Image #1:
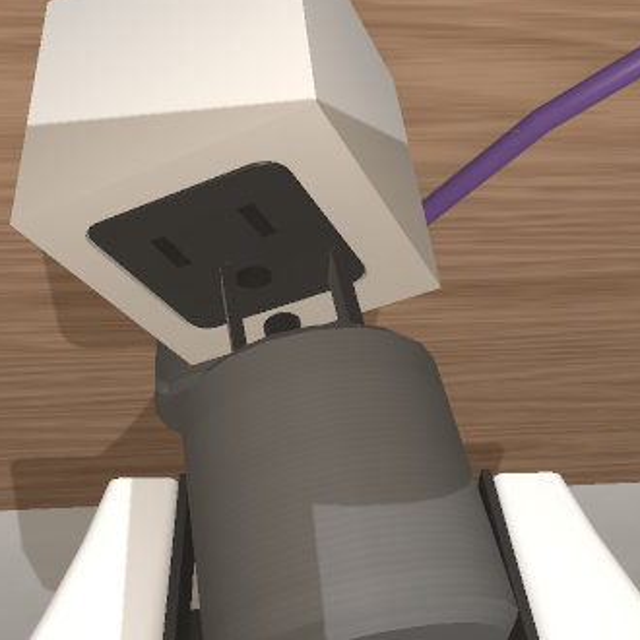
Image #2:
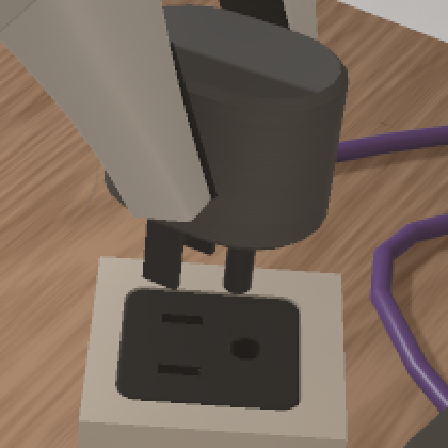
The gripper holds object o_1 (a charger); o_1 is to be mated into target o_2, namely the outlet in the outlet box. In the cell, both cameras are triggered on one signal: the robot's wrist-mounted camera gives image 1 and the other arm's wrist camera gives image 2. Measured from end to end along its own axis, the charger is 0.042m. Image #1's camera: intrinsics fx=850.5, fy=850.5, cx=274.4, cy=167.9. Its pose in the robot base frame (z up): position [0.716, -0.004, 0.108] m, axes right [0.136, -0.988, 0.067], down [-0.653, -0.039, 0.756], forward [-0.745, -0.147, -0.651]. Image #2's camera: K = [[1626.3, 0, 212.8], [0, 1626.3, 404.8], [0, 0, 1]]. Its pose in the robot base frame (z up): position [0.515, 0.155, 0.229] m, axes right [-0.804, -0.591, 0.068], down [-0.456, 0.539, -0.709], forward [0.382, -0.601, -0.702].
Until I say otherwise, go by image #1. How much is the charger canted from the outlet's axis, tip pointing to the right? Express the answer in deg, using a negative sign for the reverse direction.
-6.0

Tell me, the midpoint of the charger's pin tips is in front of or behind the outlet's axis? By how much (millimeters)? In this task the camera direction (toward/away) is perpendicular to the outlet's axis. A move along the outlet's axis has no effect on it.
in front, 4.7 mm

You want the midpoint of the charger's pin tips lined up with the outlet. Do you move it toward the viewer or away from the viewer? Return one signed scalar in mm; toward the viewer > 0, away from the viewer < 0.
-4.7

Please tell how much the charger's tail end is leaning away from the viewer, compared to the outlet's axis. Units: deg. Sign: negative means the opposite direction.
-1.3

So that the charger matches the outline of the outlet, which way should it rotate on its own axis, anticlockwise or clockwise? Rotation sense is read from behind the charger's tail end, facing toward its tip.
anticlockwise

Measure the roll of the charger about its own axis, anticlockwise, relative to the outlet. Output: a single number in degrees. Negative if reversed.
-26.6

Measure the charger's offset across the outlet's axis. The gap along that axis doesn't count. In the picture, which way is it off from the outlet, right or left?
right

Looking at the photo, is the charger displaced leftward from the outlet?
No
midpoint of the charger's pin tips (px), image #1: [281, 294]
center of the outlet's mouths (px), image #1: [233, 256]
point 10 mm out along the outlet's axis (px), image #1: [235, 322]
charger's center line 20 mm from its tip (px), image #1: [314, 451]
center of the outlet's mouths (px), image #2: [210, 346]
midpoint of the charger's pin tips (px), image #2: [205, 276]
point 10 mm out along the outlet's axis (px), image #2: [215, 301]
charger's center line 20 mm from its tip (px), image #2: [217, 173]
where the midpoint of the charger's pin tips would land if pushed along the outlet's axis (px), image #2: [202, 317]
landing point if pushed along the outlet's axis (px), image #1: [276, 232]
